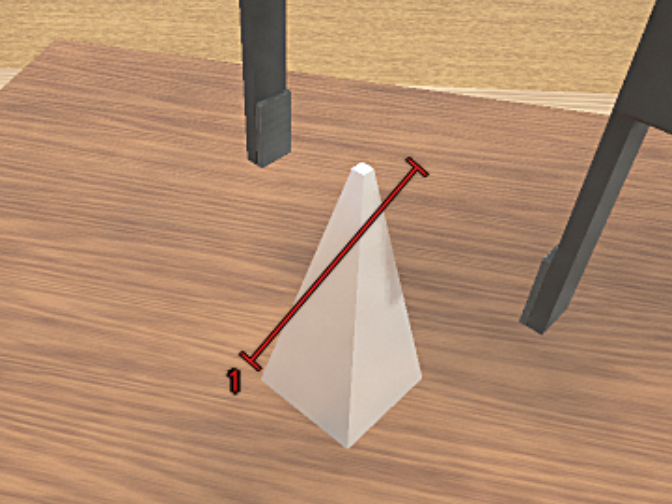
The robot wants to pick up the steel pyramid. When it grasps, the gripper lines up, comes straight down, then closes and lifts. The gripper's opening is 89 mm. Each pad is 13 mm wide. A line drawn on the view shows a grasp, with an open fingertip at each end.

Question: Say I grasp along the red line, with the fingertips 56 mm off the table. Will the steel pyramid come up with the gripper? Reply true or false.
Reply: true
